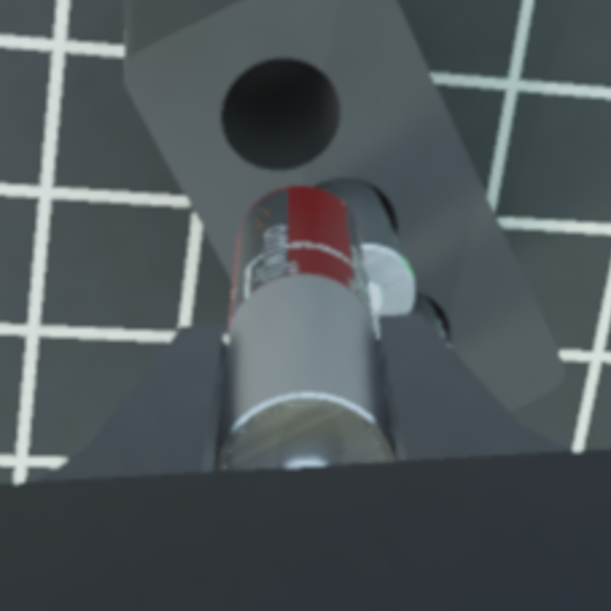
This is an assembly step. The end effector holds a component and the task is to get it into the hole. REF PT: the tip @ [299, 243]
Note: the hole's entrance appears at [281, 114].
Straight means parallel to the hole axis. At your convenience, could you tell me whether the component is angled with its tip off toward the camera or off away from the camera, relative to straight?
Away

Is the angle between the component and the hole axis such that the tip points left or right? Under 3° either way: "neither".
right

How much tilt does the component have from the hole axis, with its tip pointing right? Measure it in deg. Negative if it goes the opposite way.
4.9

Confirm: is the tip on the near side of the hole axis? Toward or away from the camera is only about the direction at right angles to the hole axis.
no

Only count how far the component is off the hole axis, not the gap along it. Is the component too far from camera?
Yes

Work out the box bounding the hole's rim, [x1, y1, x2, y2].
[221, 57, 340, 170]

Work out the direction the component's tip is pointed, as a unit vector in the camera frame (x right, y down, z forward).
[-0.04, -0.17, 0.99]

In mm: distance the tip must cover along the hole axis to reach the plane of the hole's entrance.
36.5 mm

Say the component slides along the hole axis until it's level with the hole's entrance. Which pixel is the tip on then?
[267, 128]

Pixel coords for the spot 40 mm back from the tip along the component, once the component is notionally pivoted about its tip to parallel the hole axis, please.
[358, 455]
